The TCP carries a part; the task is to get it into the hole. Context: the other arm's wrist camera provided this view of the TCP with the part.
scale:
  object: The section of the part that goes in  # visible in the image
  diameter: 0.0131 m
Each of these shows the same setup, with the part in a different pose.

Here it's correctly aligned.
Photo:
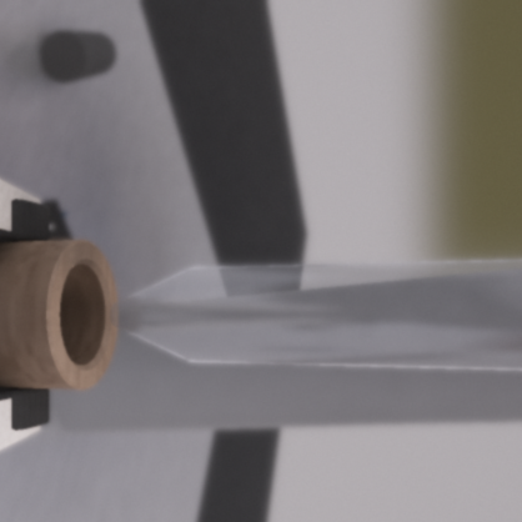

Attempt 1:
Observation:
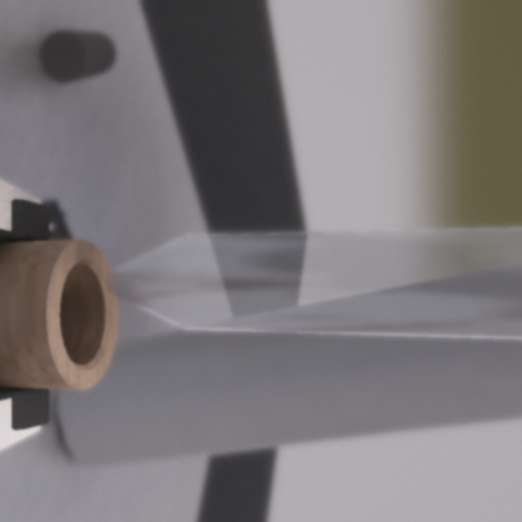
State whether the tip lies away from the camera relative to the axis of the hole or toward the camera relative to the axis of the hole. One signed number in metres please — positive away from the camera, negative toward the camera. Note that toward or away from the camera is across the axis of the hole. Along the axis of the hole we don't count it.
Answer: -0.0003

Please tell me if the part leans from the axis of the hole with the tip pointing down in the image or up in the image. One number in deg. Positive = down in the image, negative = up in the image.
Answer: -1
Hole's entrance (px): (87, 314)
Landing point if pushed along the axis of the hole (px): (86, 282)

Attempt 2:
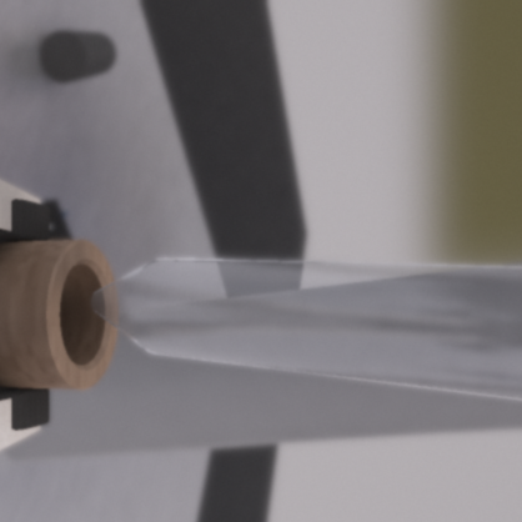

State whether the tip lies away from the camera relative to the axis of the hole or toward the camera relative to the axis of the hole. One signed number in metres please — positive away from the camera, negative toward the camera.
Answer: -0.0003

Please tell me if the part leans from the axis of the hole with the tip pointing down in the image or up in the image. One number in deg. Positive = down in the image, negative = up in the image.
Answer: -3
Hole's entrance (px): (87, 314)
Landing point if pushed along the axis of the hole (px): (86, 301)

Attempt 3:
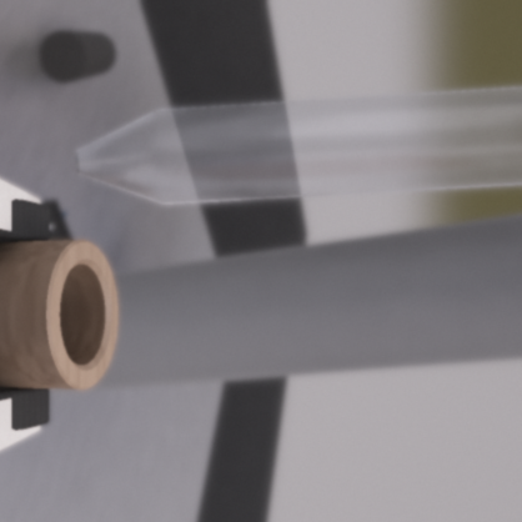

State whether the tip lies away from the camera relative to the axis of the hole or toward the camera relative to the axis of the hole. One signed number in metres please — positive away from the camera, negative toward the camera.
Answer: -0.0021

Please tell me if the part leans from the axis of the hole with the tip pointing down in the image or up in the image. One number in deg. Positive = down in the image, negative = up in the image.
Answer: 1
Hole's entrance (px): (87, 314)
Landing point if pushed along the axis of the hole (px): (72, 162)

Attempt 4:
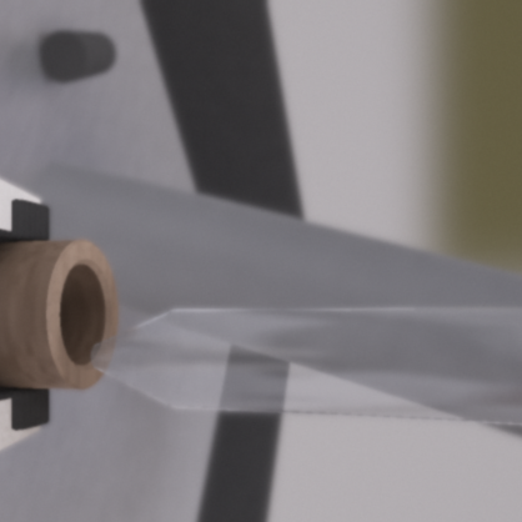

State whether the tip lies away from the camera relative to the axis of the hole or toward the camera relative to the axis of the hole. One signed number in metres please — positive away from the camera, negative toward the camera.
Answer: -0.0044

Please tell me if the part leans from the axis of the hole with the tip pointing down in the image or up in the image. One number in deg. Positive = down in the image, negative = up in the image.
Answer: 0
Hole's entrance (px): (87, 314)
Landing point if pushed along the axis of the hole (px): (72, 355)

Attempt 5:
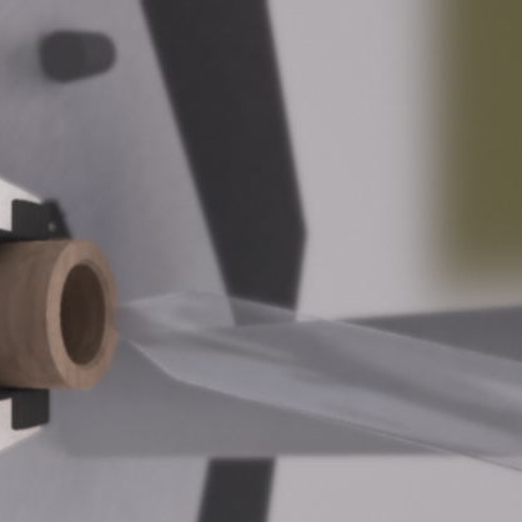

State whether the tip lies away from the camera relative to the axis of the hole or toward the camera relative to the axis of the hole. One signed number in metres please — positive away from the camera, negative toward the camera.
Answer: 0.0035

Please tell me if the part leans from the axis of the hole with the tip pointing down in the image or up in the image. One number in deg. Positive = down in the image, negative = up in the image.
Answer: -13
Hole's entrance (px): (87, 314)
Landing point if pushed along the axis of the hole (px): (98, 316)

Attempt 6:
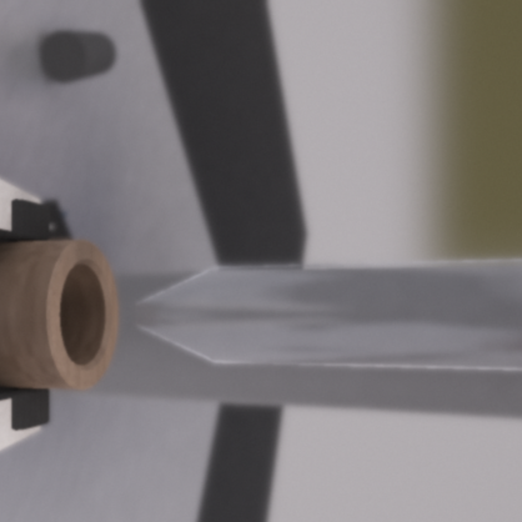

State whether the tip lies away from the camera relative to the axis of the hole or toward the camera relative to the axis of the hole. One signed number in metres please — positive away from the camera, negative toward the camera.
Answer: 0.0000

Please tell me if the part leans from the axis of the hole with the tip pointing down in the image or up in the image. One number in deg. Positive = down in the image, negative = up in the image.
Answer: 0
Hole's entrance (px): (87, 314)
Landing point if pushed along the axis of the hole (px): (87, 314)

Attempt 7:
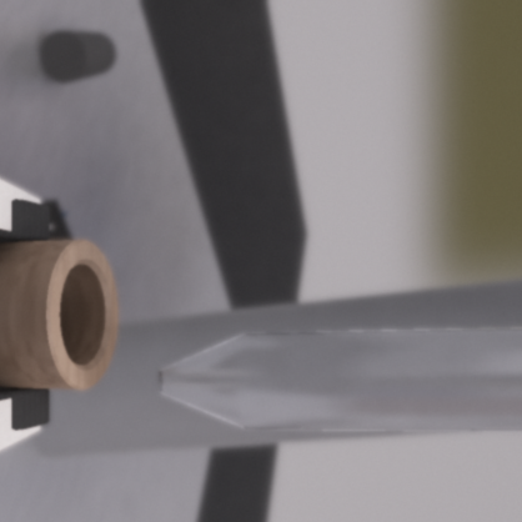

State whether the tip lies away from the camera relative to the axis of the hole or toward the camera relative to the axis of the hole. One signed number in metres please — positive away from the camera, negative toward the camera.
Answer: -0.0003

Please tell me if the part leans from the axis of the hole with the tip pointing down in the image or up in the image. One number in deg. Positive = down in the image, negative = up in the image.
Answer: 2
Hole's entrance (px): (87, 314)
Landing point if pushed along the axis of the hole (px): (84, 378)
